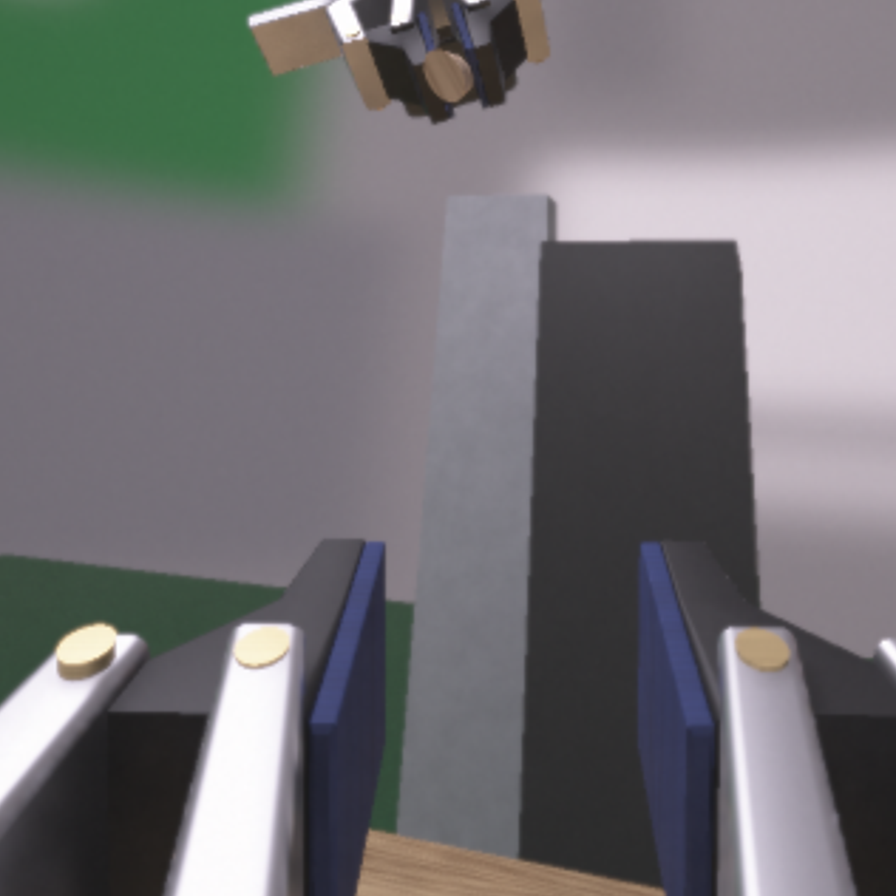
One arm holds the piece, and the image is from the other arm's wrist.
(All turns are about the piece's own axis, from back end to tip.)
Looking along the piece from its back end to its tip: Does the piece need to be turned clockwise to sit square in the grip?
no
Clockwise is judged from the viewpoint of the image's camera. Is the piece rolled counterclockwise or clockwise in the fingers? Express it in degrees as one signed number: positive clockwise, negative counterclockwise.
-12
